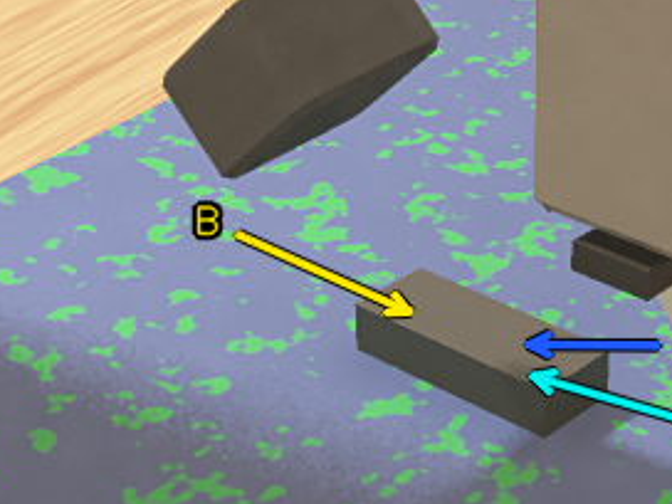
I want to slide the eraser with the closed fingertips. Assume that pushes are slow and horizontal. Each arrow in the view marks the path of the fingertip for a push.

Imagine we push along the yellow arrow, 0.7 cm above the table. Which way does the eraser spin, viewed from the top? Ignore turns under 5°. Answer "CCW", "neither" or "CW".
neither
